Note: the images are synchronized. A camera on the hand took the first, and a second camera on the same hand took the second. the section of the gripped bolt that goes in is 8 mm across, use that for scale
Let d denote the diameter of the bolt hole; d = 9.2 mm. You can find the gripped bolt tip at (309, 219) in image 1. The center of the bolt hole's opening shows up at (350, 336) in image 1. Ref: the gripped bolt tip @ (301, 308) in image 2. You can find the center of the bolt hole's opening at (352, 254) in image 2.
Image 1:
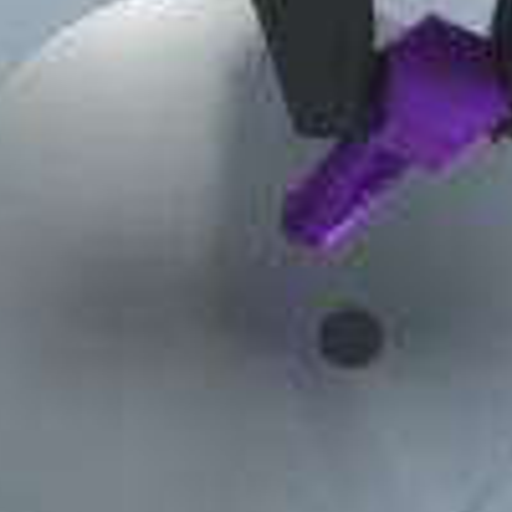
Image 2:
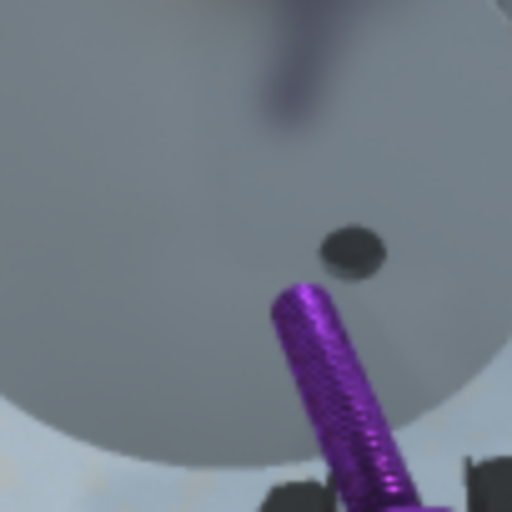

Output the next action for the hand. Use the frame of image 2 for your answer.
Swing the gripped bolt's tail end 11 degrees left, pivoting on its tip. Shift the gripped bolt 7.3 mm right and 9.6 mm farther from the camera. Then push it straight in.
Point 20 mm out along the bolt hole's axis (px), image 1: (364, 303)
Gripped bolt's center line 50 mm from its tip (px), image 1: (443, 82)
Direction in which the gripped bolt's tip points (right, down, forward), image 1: [-0.20, 0.21, 0.96]
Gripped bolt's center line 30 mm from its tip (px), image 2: (366, 467)
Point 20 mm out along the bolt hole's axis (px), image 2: (362, 343)
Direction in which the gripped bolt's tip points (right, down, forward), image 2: [-0.28, -0.54, 0.79]
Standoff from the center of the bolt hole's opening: 24.4 mm
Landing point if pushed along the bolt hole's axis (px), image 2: (293, 199)
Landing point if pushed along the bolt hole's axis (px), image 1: (298, 267)
